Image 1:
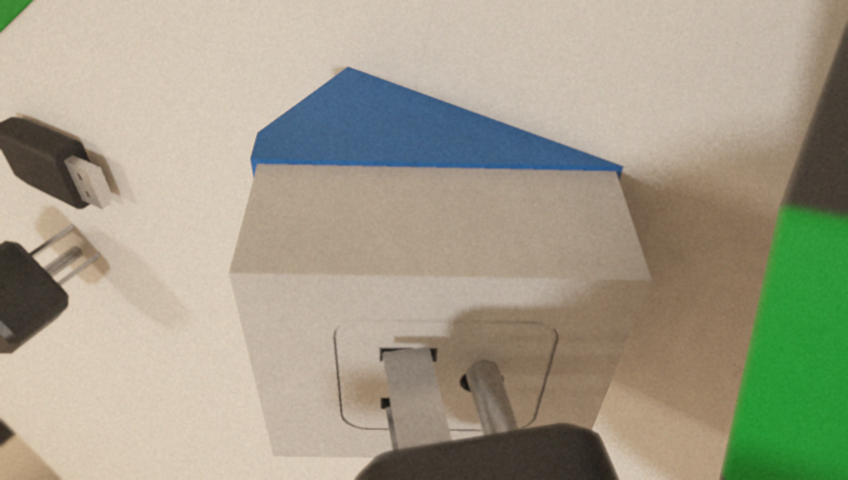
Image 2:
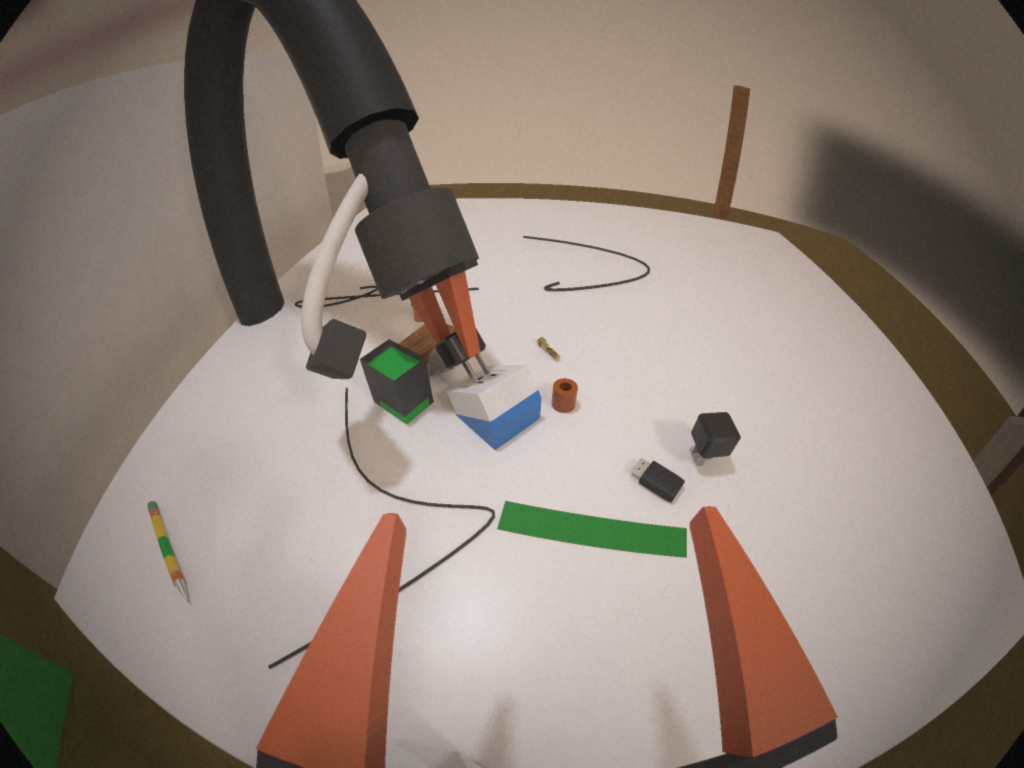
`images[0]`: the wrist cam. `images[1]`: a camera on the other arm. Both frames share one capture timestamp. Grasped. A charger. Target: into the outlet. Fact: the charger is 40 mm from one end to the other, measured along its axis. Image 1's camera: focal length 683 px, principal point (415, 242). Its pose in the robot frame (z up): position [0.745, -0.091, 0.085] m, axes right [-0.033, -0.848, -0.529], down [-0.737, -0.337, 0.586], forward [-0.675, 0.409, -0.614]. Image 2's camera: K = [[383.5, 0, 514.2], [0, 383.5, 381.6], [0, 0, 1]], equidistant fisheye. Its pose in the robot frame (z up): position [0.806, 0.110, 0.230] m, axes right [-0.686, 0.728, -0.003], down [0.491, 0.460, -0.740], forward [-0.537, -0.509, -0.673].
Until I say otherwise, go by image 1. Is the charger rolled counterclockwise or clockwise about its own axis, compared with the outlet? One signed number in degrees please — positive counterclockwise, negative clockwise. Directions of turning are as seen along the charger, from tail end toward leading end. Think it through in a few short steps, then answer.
Across its leading end, its midline runs from (384, 382) to (496, 366)
Matched to the outlet, that would run from (384, 381) to (496, 366)
So it's rolled about 1° counterclockwise
Answer: 1
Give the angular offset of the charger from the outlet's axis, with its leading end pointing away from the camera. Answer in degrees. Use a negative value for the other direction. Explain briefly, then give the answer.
Leading end at (441, 374)
10 mm back along its center line: (456, 435)
If it were straight, that would be at (443, 437)
The difference has a component of 1.3 px closer to the camera
At about 3.87 px/mm, that's 1.3 / 3.87 = 0.3 mm
Its tail end leans asin(0.3 / 10) = 2° that way, so its leading end points farther from the camera
Answer: 2
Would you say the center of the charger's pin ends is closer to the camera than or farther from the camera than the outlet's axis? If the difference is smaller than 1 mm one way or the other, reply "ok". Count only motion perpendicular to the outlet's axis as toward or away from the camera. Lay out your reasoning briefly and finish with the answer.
Image 1: leading end at (441, 374), outlet at (442, 380)
Image 2: leading end at (479, 379), outlet at (483, 378)
Let g be the gap along the axis, d the offset away from image 1's camera, and s the offset to the right in image 1
s ≈ -0.1 mm
In image 1 it looks -0.9 mm out along the axis: 0.83 g + 0.56 d = -0.9
In image 2 it looks -3.3 mm across the axis (right is positive): 0.85 d - 0.52 s = -3.3
Solving: g = 1.6 mm, d = -3.9 mm
Answer: Closer
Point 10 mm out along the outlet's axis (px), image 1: (444, 442)
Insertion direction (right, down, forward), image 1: [0.00, -0.70, 0.71]
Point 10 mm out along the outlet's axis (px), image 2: (478, 367)
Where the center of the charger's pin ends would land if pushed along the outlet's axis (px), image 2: (479, 380)
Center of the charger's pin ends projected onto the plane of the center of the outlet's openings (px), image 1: (441, 365)
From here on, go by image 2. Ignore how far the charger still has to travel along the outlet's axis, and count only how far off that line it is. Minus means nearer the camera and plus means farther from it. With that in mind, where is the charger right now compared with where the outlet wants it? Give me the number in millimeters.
-2.1 mm
